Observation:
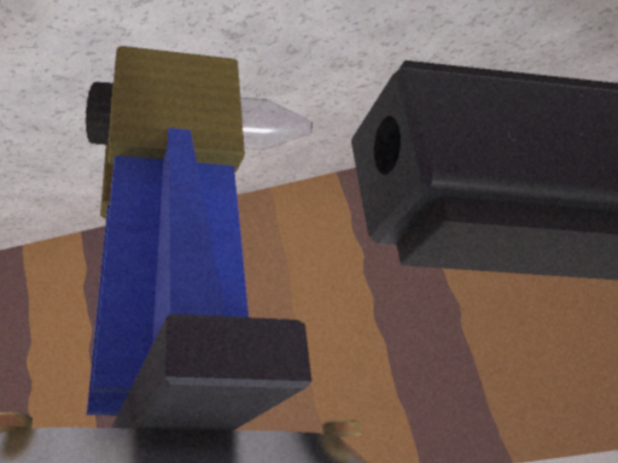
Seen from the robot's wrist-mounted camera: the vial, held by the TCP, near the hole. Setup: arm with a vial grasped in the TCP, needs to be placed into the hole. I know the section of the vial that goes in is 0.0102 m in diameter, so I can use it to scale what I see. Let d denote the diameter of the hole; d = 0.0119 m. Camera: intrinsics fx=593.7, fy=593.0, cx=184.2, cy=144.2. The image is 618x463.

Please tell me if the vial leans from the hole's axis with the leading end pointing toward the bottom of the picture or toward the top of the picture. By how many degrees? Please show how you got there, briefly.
Leading end at (311, 127)
30 mm back along its center line: (160, 117)
If it were straight, that would be at (160, 113)
The difference has a component of 3.6 px toward the bottom of the picture
At about 5.09 px/mm, that's 3.6 / 5.09 = 0.7 mm
Its tail end leans asin(0.7 / 30) = 1° that way, so its leading end points toward the top of the picture
Answer: up, 1 degree

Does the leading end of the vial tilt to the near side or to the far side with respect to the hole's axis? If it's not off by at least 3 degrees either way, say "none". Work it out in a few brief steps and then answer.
If it were straight, the vial would be seen about 72° from end-on
It's seen about 83° from end-on
Its tail end leans 83 - 72 = 11° to the far side, so its leading end points to the near side
Answer: near side

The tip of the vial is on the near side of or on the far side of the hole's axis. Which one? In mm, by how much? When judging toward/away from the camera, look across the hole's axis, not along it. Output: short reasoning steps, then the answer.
Leading end at (311, 127), hole at (386, 145)
Gap along the axis ≈ 15.8 mm
Pushed straight in, it lands at (388, 134)
Its miss has a component of 0.3 px to the near side
Scale that way ≈ 2.23 px/mm
Offset = 0.3 / 2.23 = 0.1 mm
Answer: near side, 0.1 mm
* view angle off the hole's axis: 65 degrees
